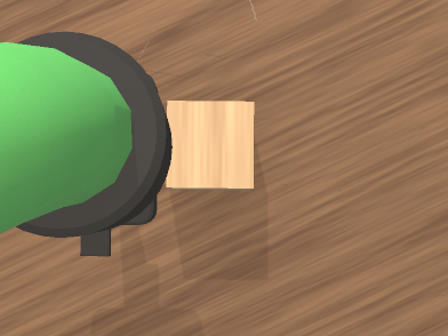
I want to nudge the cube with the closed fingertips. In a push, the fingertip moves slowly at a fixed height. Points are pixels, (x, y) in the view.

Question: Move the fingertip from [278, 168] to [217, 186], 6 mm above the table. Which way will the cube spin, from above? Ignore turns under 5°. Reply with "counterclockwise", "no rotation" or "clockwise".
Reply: clockwise
